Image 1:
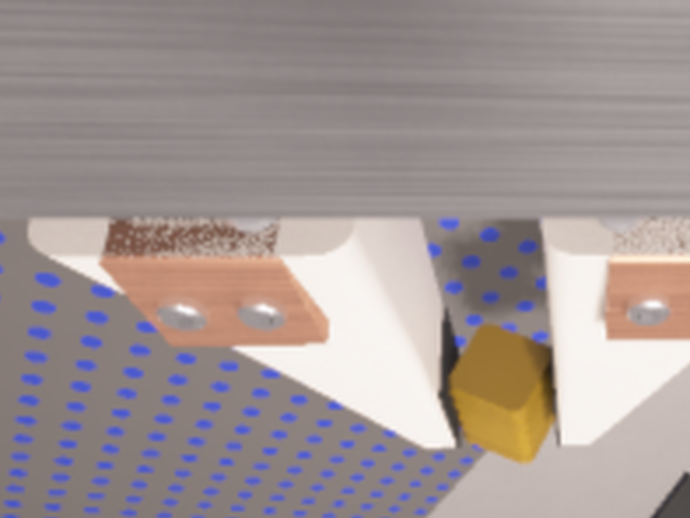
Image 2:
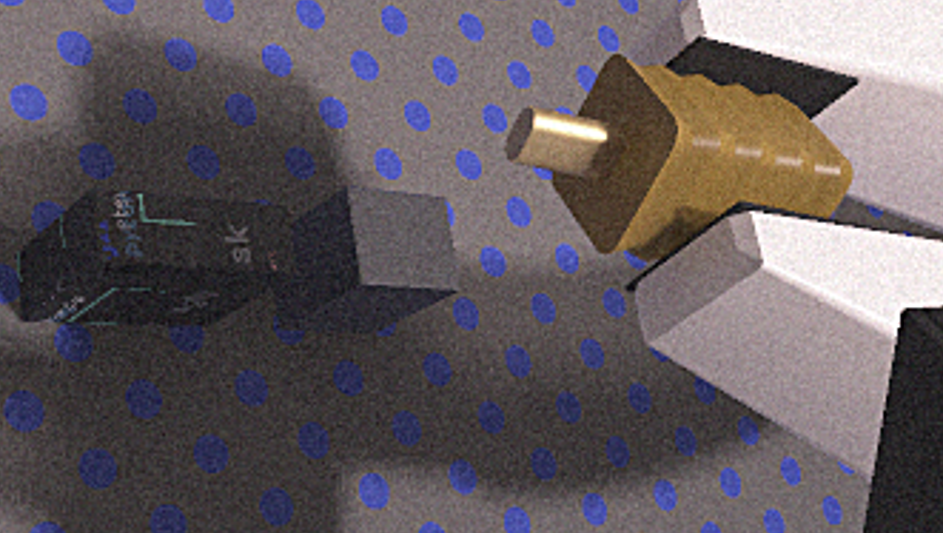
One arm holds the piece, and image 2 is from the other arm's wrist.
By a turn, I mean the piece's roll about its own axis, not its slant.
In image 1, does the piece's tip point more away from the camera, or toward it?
away
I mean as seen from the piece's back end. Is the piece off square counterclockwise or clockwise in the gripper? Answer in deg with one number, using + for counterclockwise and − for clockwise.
-26
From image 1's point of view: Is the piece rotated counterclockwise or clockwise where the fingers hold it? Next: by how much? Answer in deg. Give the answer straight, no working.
26° clockwise
